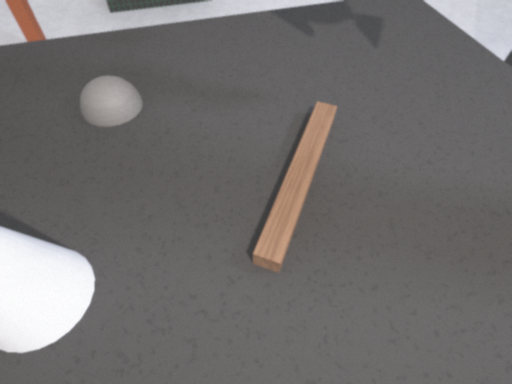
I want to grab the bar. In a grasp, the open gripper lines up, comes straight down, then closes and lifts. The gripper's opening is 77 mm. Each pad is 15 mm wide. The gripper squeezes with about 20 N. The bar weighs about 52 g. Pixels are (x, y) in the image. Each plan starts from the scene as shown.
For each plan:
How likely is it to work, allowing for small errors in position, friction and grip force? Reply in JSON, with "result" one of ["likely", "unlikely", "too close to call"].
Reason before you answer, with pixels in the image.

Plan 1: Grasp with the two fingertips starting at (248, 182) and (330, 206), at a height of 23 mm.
Way in: clear.
Between the pads: nothing. They close 6 mm short of it.
Answer: {"result": "unlikely"}

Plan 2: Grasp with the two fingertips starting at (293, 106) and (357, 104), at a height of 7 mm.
Way in: clear.
The fingers overlap it by 10 mm from their tips.
They only catch its edge, so the first finger pushes it aside.
Answer: {"result": "unlikely"}

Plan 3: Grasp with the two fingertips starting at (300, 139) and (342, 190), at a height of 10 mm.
Way in: a finger hits the bar at (303, 133).
Answer: {"result": "unlikely"}

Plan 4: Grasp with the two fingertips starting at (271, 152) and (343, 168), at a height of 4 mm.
Way in: clear.
The fingers overlap it by 14 mm from their tips.
Width at the pads: 23 mm
Once gripped, the pads press on it head-on.
Weight: about 52 g
Center of mass: (301, 173), 24 mm horizontally from the middle of where it's gripped
The pads can hold that.
Answer: {"result": "likely"}

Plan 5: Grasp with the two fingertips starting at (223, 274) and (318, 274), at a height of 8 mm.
Way in: clear.
The fingers overlap it by 9 mm from their tips.
They only catch its edge, so the first finger pushes it aside.
Answer: {"result": "unlikely"}
